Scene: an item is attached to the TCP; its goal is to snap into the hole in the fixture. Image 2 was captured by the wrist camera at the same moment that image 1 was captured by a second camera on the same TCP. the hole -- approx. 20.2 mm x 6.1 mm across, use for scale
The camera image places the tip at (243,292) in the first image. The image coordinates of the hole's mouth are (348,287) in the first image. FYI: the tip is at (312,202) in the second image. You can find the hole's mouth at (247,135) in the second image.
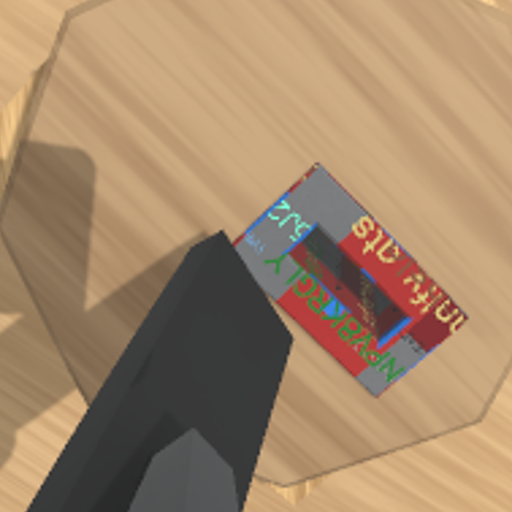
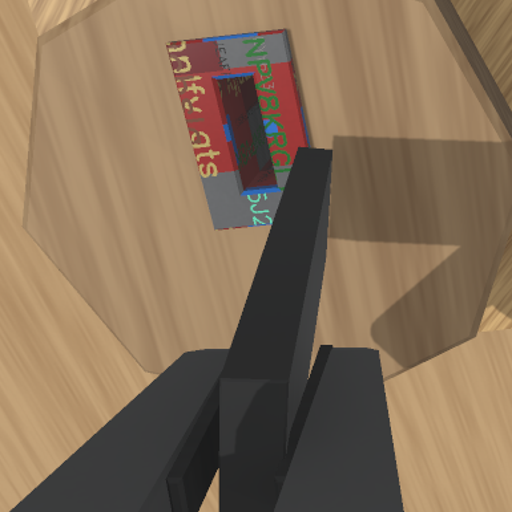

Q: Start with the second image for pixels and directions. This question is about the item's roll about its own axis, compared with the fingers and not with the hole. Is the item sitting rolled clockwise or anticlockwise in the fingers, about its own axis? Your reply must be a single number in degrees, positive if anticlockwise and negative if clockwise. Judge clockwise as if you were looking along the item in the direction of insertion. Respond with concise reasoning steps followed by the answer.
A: Across its tip, its midline runs from (296,201) to (329,204)
Square in the fingers, that would run from (296,203) to (329,202)
So it's rolled about 7° clockwise
So: -7
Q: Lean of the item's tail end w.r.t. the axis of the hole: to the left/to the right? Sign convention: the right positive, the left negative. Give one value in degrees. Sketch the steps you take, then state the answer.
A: Tip at (312,202)
50 mm back along its center line: (278,358)
If it were straight, that would be at (225,364)
The difference has a component of 52.2 px to the right
At about 9.1 px/mm, that's 52.2 / 9.1 = 5.7 mm
Its tail end leans asin(5.7 / 50) = 7° that way, so its tip points to the left
So: 7
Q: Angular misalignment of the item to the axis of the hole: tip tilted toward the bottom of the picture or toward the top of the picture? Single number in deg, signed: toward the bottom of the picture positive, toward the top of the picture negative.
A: 1
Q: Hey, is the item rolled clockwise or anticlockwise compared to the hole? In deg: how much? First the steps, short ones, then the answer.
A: Across its tip, its midline runs from (296,201) to (329,204)
Matched to the hole, that would run from (296,205) to (329,200)
So it's rolled about 14° clockwise
So: clockwise, 14°
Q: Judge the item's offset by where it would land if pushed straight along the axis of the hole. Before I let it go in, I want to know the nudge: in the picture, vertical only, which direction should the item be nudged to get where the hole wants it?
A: Up
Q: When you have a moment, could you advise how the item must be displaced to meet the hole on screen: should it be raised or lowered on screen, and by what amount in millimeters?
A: Raised, 10.3 mm
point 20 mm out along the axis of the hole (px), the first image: (348,337)
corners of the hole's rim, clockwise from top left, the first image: (287,254), (316,227), (407,318), (378,344)
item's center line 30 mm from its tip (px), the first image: (196,397)
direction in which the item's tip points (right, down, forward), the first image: [0.06, -0.44, 0.90]
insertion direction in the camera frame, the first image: [-0.02, -0.37, 0.93]
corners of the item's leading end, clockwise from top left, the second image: (298,146), (332,149), (326,256), (293,254)
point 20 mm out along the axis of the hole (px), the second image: (210,173)
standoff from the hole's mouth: 5.8 mm
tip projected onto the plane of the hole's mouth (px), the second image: (319,191)
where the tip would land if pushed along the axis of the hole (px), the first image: (247,279)
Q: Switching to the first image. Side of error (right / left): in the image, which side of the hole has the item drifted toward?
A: Left
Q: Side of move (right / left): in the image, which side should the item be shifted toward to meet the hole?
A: Right
